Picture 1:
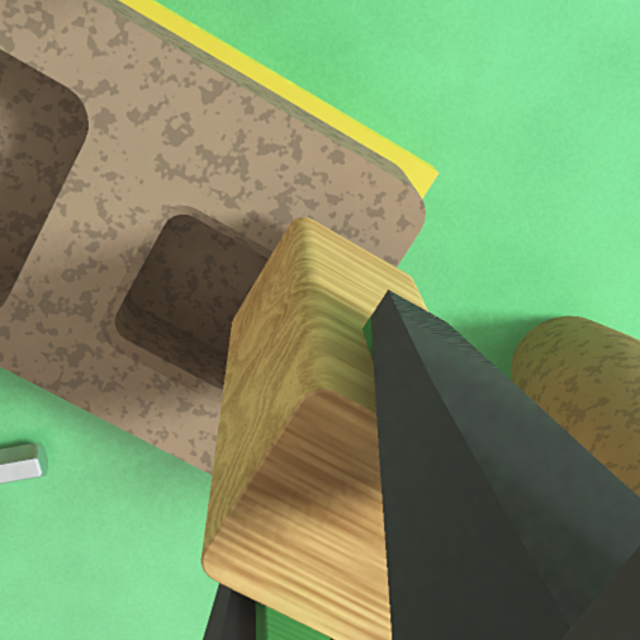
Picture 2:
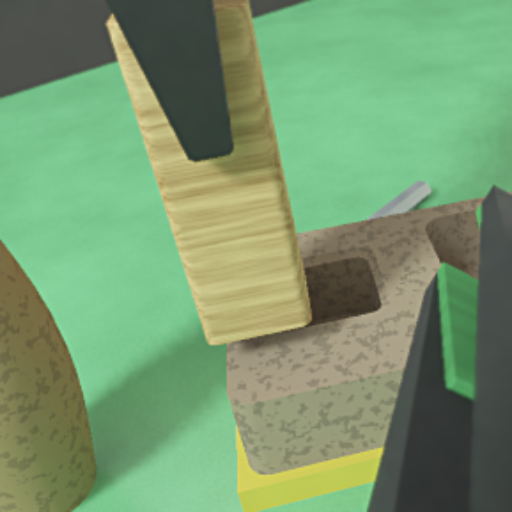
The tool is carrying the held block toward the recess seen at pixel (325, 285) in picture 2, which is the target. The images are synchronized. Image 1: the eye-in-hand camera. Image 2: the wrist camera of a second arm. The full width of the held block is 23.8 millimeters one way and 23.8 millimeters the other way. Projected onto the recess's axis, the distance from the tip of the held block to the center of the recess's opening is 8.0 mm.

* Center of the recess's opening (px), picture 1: (203, 308)
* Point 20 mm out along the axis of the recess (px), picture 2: (313, 221)
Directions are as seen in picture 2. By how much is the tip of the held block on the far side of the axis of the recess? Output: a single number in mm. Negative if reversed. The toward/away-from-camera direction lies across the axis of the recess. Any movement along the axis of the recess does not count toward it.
-12.1
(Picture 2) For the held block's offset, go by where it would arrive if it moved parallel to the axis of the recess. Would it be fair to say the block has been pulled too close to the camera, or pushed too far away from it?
pulled
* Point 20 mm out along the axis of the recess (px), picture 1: (194, 347)
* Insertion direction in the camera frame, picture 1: [0.03, -0.36, 0.93]
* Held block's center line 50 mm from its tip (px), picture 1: (341, 435)
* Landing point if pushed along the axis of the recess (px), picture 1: (320, 292)
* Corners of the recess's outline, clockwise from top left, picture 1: (173, 208), (304, 282), (232, 400), (105, 333)
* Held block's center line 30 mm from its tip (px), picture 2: (230, 195)
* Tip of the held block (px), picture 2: (258, 304)
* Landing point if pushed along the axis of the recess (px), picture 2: (265, 330)
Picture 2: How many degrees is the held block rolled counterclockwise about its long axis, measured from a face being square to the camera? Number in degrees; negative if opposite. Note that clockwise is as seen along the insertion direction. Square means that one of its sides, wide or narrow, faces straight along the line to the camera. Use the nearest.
-6
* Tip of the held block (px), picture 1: (322, 306)
